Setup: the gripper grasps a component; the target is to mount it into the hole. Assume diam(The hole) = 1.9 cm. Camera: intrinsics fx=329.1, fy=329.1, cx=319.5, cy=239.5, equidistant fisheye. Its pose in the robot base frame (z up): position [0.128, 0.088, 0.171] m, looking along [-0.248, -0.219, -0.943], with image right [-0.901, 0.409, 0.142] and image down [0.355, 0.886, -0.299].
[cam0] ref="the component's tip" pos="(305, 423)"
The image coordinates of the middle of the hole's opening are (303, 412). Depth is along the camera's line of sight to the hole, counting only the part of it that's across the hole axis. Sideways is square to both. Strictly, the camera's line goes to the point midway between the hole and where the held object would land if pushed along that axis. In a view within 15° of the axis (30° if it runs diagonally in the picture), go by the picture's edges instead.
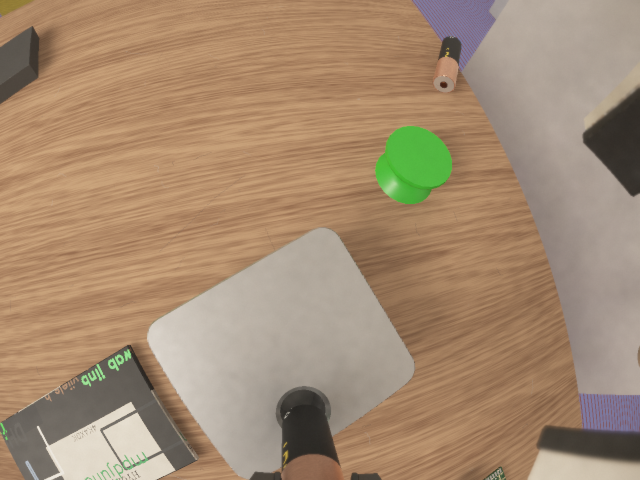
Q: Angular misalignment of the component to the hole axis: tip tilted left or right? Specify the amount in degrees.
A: 9 deg right
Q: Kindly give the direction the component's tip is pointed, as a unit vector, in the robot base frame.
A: [-0.13, -0.19, -0.97]
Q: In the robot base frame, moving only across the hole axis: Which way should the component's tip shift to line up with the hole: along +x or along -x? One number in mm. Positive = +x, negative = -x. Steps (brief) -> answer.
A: Move right ≈ 1.7 mm, along [-1.00, -0.01, -0.01]
Move farther from the camera ≈ -3.8 mm, along [-0.01, 0.99, -0.10]
x: 1.7 × -1.0 + -3.8 × -0.01 = -1.7 mm
Final answer: -1.7
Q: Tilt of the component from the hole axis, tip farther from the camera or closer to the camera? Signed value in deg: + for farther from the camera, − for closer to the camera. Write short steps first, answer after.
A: Tip at (305, 423)
30 mm back along its center line: (310, 464)
If it were straight, that would be at (319, 453)
The difference has a component of 6.9 px farther from the camera
At about 2.65 px/mm, that's 6.9 / 2.65 = 2.6 mm
Its back end leans asin(2.6 / 30) = 5° that way, so its tip points closer to the camera
Final answer: -5
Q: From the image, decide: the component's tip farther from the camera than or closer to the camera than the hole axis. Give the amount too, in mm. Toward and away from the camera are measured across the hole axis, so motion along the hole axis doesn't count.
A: 3.8 mm farther
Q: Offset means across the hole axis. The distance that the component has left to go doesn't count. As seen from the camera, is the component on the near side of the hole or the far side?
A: far
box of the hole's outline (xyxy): [280, 390, 326, 433]
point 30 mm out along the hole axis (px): (317, 438)
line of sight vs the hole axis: 20 deg
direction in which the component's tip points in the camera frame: [-0.10, 0.08, 0.99]
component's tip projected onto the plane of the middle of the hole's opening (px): (303, 421)
